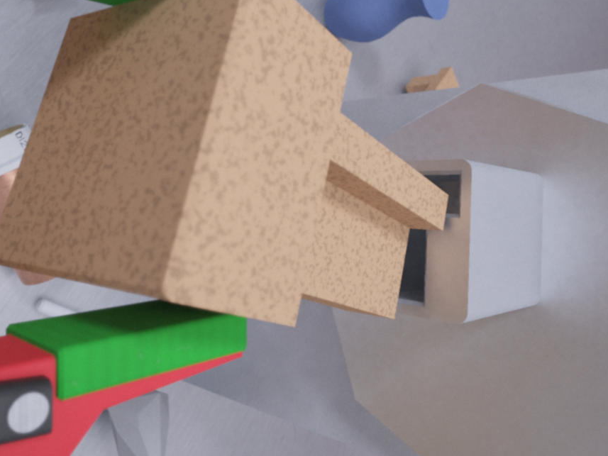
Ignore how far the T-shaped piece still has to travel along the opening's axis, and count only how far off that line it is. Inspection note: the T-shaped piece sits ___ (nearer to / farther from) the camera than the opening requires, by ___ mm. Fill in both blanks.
Farther from, 2.3 mm

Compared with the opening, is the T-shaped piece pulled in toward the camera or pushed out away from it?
Pushed out

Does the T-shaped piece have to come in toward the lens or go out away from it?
in

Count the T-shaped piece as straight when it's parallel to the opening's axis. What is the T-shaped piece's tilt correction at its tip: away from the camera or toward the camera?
The tip needs 7° toward the camera.

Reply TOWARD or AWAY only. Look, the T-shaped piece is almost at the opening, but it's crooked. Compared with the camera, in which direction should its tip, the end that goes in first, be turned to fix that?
TOWARD

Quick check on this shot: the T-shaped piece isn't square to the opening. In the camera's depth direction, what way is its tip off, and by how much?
Away from the camera, 7°

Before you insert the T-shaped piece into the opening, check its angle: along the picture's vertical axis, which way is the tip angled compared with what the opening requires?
Down

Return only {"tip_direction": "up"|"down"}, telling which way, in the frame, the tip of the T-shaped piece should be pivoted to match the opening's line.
{"tip_direction": "up"}

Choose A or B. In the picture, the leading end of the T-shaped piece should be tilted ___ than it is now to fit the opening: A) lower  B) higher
B

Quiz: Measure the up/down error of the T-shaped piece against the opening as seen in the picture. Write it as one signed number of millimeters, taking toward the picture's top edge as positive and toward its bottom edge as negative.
-4.1 mm

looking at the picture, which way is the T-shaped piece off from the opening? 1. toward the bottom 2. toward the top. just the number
1
